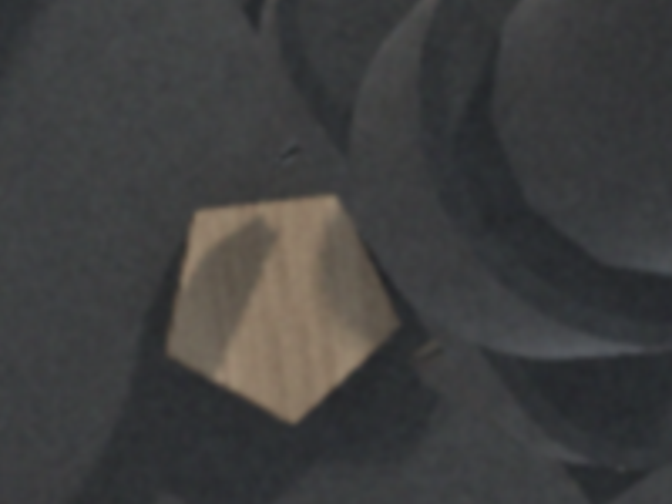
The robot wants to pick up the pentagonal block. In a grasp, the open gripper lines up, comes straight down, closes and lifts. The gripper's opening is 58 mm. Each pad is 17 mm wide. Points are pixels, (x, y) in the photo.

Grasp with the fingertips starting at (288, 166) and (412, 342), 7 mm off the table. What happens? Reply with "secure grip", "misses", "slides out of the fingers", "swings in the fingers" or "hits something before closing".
secure grip
